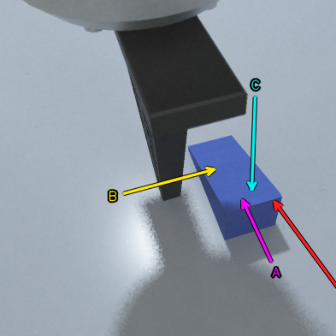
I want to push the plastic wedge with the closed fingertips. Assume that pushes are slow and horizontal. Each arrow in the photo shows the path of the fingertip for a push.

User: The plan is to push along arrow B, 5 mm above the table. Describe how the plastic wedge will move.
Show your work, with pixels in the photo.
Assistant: The push goes from (124, 193) to (214, 169).
In the photo, it goes mostly right.
The center of mass is at (234, 186).
The push's line passes above the center of mass.
Pushing right, above the center of mass, turns it clockwise.
Answer: It slides, and turns clockwise by about 20° (seen from above).
